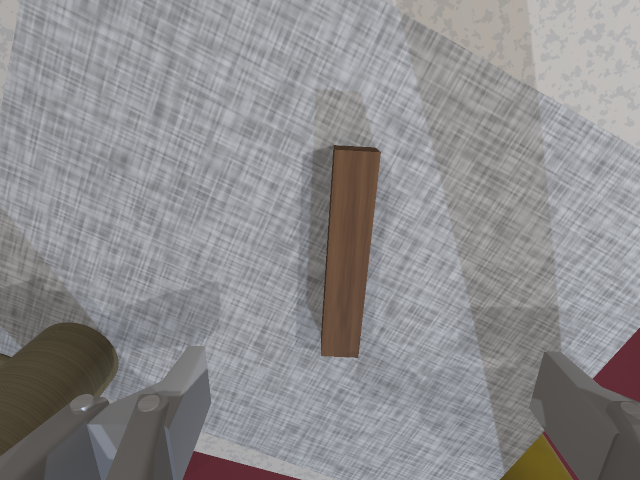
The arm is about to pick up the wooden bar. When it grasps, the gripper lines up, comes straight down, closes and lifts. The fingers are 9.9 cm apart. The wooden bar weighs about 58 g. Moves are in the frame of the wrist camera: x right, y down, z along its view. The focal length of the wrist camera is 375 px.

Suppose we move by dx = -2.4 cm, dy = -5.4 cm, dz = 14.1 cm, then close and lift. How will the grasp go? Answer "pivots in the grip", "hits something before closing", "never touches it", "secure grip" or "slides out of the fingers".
secure grip
